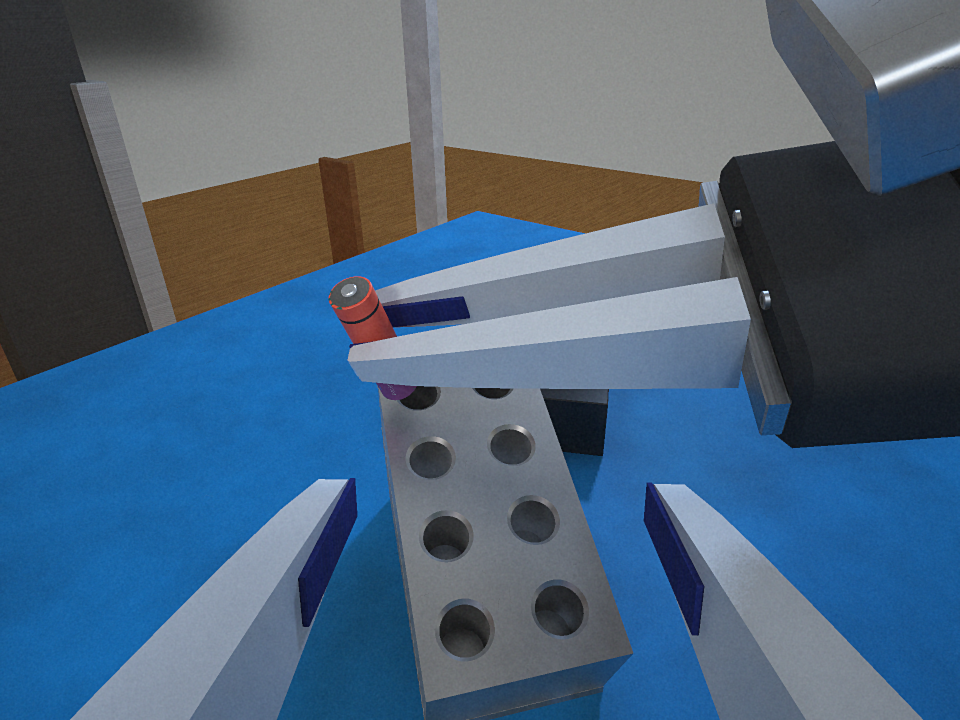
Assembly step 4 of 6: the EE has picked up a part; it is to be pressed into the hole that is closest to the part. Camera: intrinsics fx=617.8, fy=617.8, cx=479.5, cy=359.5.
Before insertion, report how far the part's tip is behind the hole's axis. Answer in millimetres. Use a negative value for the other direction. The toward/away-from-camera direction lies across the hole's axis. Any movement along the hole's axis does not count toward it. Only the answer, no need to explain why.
-5
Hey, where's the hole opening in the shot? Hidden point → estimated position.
[417, 391]
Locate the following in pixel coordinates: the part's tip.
[399, 385]
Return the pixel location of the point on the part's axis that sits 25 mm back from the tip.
[376, 342]
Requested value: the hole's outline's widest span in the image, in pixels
39 px
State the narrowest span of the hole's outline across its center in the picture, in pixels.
31 px
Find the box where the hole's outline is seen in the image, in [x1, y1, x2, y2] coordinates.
[397, 376, 437, 407]
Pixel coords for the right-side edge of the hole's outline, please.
[437, 390]
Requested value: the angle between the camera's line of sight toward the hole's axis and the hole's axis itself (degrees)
37°
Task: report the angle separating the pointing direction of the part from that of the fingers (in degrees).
90°
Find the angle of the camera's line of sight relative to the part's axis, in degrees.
41°
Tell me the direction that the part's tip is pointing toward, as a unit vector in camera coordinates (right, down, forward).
[0.21, 0.61, 0.76]
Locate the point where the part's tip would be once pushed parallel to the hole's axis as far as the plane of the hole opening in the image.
[400, 403]
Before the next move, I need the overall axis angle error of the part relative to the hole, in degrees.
16°
